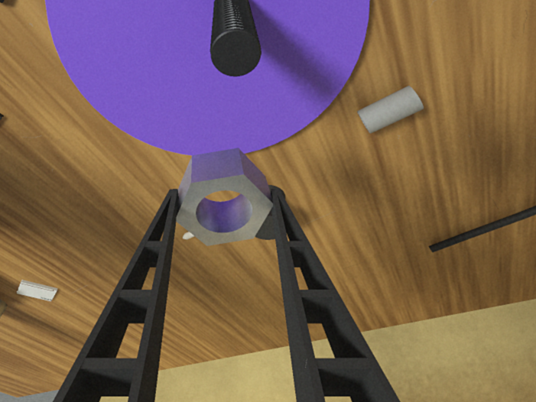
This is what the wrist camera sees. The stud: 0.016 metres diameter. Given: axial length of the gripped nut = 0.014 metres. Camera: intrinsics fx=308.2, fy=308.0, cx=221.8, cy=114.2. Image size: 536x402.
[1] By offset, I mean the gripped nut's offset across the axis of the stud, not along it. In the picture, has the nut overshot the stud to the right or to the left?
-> It has overshot to the left.
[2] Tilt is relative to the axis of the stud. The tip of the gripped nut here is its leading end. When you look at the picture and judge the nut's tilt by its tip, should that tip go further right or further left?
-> The tip should go further right.
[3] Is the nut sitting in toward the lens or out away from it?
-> out
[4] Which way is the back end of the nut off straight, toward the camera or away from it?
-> Toward the camera, by 7.4°.
